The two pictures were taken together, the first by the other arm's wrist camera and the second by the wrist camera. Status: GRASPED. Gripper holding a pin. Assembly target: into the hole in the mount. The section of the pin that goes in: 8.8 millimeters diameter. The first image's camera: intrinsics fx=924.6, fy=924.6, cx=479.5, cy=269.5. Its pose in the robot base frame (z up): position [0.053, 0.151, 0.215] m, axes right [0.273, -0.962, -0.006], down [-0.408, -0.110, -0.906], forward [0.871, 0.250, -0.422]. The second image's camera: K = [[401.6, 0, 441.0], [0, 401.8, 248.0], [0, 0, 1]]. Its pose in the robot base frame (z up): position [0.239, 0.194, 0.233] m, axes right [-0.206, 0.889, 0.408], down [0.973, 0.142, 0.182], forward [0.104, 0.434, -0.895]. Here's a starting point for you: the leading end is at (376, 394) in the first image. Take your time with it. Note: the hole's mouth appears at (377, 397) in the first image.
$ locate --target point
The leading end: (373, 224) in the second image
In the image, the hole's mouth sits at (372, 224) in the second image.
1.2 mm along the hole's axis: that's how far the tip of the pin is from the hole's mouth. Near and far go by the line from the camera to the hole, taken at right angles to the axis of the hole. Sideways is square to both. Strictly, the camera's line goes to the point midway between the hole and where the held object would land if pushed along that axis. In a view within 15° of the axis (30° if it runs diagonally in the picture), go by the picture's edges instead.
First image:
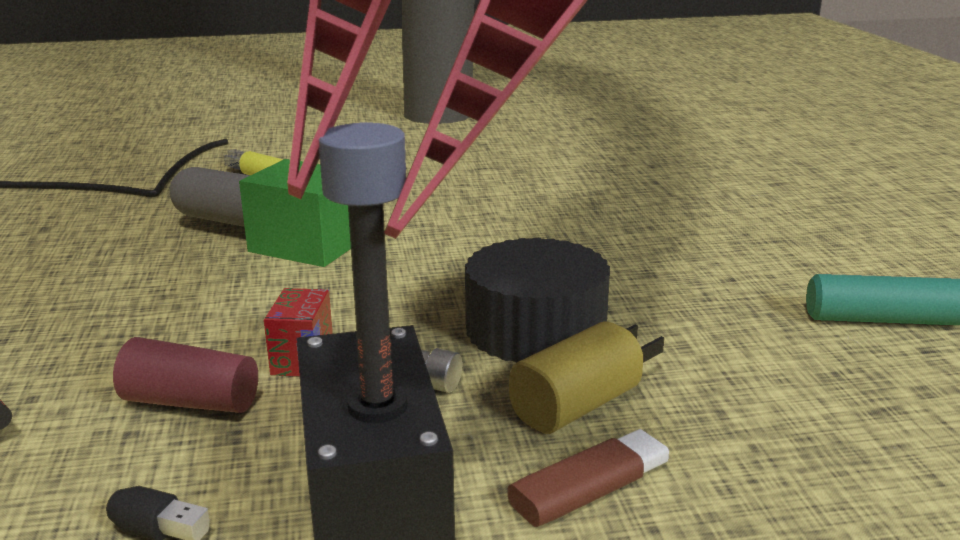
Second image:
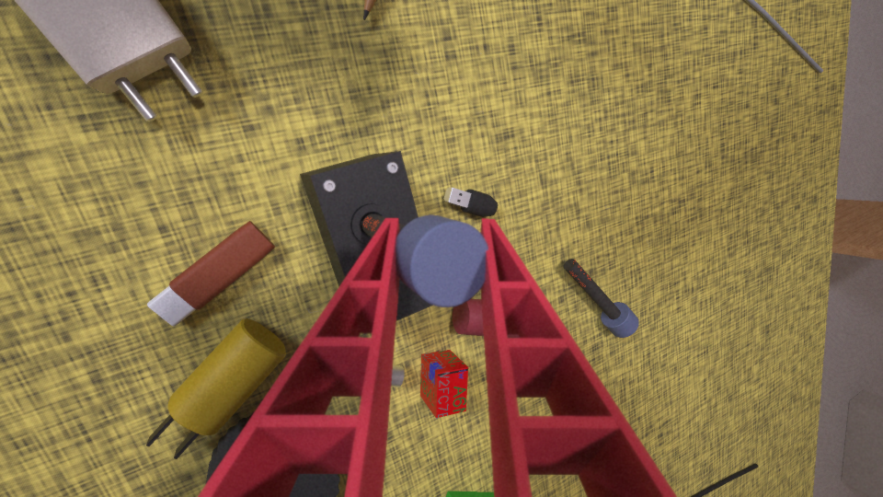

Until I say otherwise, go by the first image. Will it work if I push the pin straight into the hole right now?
Yes. It's lined up and straight, so guide it straight in.
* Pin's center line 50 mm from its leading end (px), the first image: (366, 225)
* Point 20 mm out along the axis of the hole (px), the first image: (373, 333)
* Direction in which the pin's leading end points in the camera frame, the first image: [0.00, 0.91, 0.42]
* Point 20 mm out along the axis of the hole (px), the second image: (386, 231)
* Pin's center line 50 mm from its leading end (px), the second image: (417, 247)
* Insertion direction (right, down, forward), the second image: [-0.41, -0.18, 0.89]
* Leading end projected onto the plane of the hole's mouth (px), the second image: (372, 224)
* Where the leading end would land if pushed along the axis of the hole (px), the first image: (377, 397)
